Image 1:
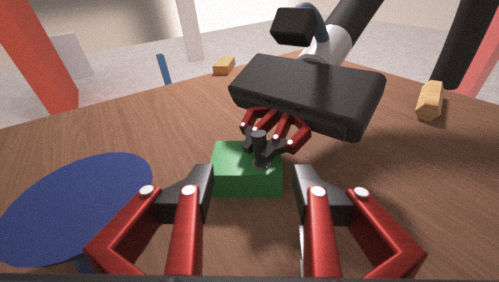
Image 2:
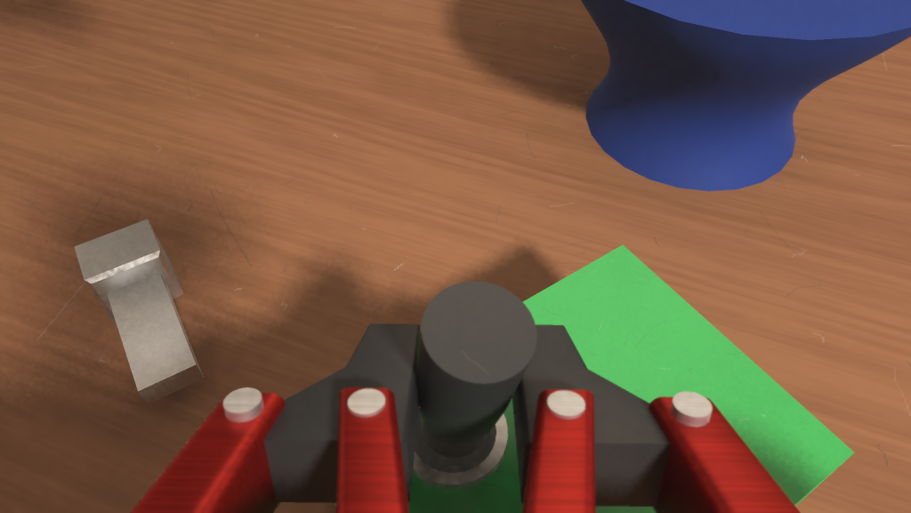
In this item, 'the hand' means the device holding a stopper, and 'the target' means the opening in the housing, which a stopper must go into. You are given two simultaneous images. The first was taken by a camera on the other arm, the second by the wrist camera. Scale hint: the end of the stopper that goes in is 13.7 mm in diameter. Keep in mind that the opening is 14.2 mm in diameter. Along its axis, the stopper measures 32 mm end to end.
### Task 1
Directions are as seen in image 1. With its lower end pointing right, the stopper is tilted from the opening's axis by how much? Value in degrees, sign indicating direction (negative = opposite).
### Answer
2.9

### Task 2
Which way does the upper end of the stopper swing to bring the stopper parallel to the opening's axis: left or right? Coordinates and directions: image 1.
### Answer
right

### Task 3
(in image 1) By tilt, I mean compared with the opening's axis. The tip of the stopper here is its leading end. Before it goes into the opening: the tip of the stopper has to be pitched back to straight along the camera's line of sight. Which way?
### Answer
Away from the lens

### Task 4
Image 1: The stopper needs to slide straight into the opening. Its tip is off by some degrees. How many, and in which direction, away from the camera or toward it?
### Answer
7.2 degrees, toward the camera.
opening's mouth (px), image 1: [261, 162]
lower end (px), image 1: [261, 161]
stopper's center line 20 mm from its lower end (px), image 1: [259, 143]
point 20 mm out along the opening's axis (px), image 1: [260, 146]
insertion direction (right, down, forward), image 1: [0.06, 0.79, 0.61]
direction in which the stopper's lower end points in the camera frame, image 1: [0.11, 0.86, 0.50]
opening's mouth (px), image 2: [453, 430]
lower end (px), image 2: [453, 425]
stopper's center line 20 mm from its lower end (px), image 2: [468, 371]
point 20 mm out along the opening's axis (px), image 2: [451, 368]
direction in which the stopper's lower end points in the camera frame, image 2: [-0.10, 0.59, 0.80]
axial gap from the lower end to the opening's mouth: 1.8 mm
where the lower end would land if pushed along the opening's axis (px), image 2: [453, 430]
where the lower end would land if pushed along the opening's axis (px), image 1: [261, 162]
